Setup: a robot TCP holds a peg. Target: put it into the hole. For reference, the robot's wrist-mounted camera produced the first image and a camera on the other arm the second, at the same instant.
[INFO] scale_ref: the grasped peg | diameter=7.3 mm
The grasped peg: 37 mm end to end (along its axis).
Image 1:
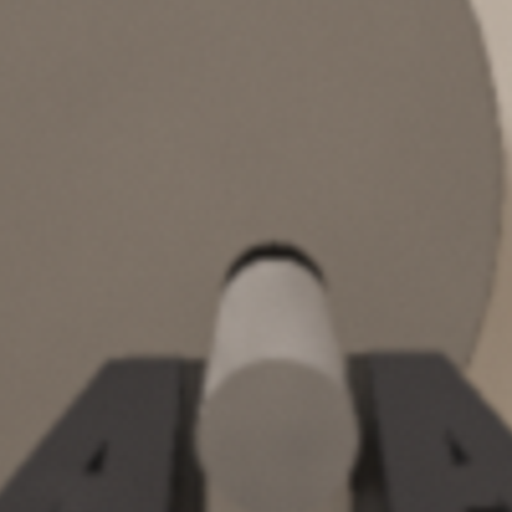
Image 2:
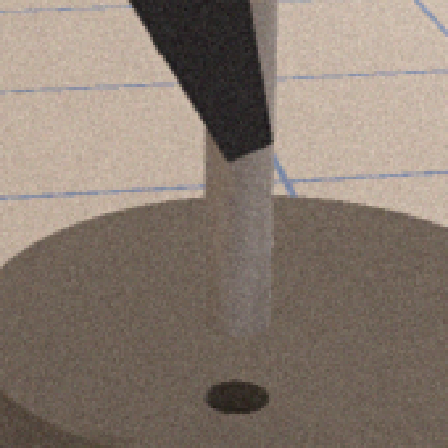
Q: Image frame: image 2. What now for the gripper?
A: It's lined up and straight, so slide it straight in.
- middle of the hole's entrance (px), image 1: (274, 292)
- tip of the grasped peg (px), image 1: (274, 313)
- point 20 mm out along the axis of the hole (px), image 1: (275, 338)
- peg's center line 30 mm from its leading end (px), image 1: (276, 406)
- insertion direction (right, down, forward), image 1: [-0.03, -0.12, 0.99]
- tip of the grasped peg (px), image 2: (237, 321)
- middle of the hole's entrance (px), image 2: (236, 397)
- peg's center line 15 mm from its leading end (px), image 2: (239, 195)
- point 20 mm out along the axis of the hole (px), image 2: (238, 237)
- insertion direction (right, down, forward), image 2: [-0.02, 0.84, 0.55]
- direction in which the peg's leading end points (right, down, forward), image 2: [-0.02, 0.84, 0.55]
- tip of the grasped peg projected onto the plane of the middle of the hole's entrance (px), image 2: (236, 397)
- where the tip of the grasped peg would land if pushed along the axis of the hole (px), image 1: (274, 293)
